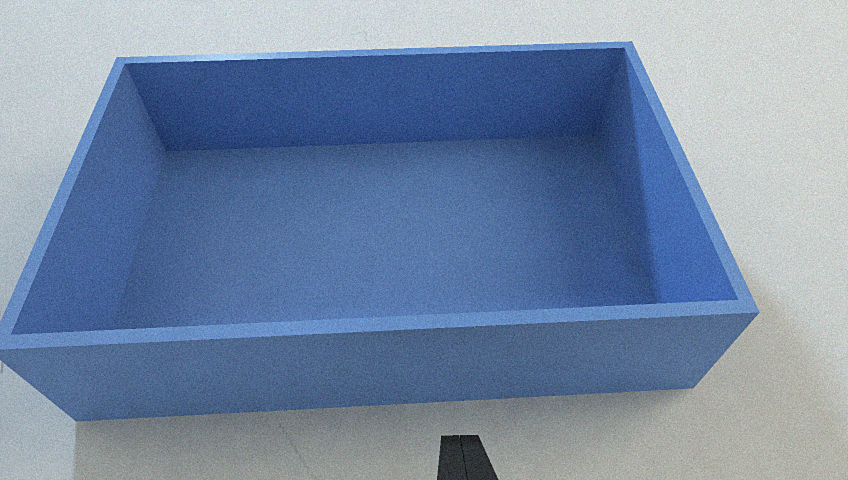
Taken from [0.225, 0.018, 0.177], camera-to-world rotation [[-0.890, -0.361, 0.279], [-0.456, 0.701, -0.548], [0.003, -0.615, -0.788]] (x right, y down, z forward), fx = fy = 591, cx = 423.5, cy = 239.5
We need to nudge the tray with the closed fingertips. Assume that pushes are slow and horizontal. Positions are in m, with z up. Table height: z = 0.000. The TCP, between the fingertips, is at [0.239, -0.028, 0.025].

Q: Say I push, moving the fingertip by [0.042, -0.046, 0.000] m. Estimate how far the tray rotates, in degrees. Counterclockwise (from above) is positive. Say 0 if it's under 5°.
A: 0

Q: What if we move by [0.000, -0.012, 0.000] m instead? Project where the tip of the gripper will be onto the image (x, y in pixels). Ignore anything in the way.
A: [479, 420]

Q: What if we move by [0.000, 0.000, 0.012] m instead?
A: [461, 447]

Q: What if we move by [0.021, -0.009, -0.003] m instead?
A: [403, 402]
